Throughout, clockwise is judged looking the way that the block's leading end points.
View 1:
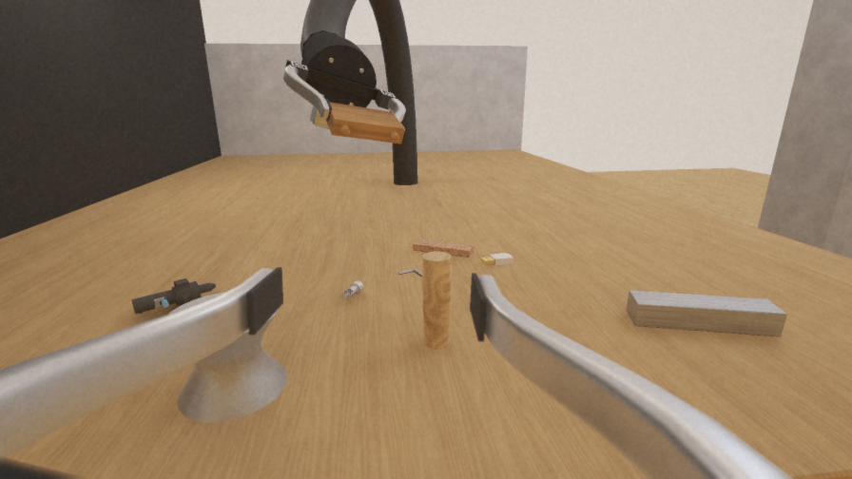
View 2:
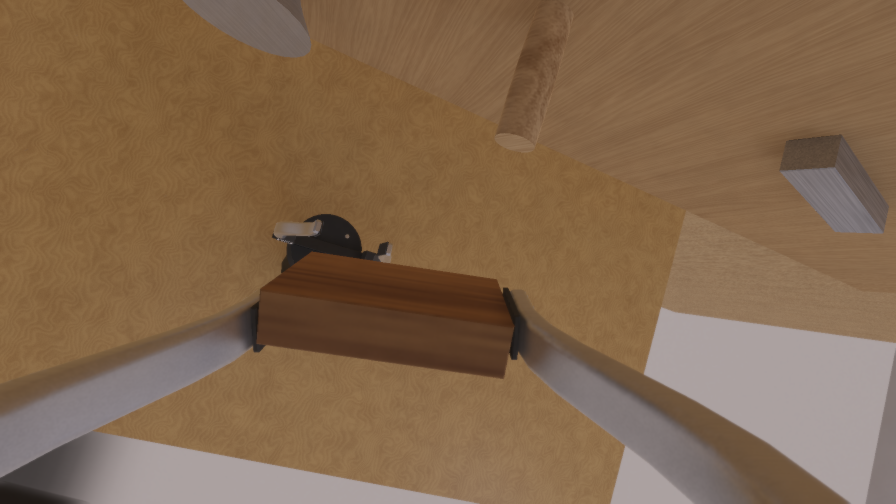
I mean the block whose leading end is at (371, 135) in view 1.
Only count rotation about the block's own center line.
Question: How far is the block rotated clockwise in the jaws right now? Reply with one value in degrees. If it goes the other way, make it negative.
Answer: 7
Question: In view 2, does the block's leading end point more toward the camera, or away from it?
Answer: away
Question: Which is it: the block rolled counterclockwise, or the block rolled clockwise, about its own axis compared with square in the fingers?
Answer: clockwise
